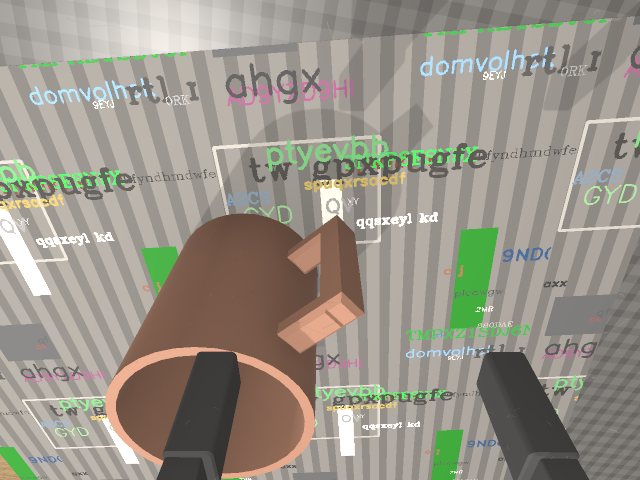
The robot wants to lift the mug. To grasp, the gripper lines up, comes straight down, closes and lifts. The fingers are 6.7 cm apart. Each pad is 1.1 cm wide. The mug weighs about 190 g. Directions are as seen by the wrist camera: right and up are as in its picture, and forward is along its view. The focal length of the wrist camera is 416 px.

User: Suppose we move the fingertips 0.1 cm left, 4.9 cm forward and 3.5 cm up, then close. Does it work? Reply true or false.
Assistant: false

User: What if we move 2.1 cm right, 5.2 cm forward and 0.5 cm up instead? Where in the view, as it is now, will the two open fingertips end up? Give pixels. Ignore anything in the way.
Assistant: (315, 316) and (481, 316)

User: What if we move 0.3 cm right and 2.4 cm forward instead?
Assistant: (261, 346) and (459, 346)

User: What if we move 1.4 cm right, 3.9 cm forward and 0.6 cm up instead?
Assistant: (298, 320) and (478, 321)

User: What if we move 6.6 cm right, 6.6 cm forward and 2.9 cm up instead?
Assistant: (419, 256) and (573, 256)
